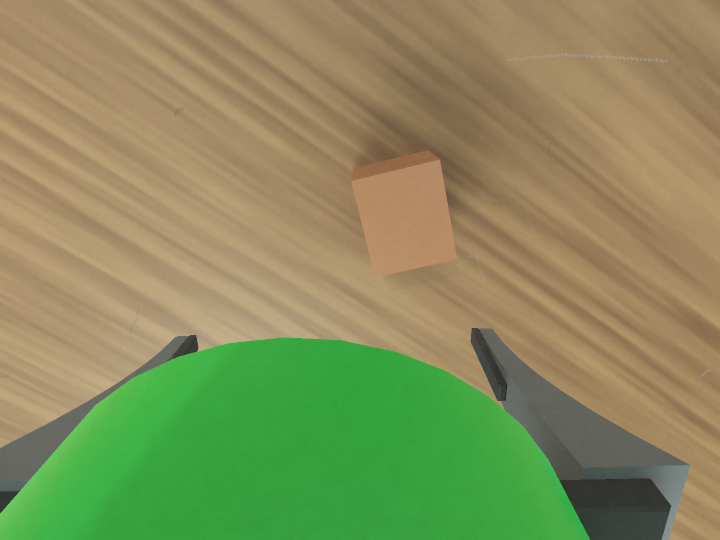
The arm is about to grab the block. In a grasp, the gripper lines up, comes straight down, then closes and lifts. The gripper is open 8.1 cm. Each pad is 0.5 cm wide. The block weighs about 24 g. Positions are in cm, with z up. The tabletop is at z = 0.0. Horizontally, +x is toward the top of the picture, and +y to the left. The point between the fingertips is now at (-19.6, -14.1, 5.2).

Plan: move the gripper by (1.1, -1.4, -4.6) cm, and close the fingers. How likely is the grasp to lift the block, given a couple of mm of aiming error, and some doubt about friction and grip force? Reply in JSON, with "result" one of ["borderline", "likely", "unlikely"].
{"result": "unlikely"}

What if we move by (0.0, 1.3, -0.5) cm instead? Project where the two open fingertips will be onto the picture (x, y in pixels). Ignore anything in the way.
(163, 333) and (425, 326)

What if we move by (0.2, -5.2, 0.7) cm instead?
(372, 349) and (662, 342)

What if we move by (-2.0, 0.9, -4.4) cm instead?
(219, 329) and (418, 324)

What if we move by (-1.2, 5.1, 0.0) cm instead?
(37, 375) and (300, 369)
